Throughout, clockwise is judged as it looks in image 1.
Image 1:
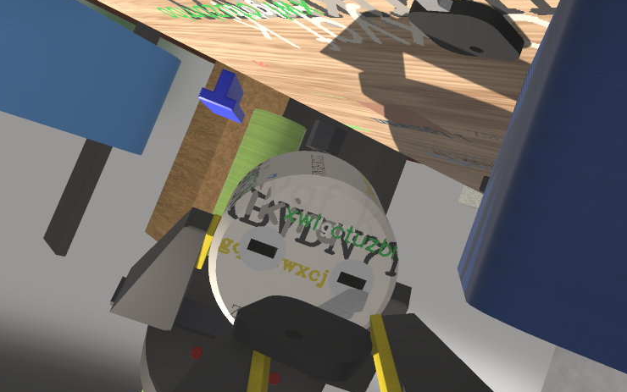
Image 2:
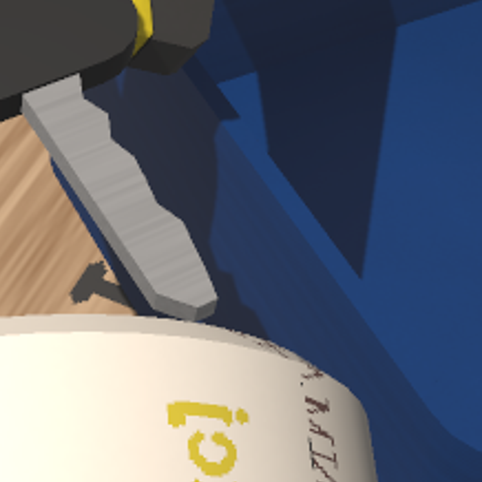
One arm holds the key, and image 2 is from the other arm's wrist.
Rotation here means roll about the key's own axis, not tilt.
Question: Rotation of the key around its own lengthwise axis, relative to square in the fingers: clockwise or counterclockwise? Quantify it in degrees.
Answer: Clockwise, 22.1°
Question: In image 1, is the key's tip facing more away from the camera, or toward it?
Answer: Away
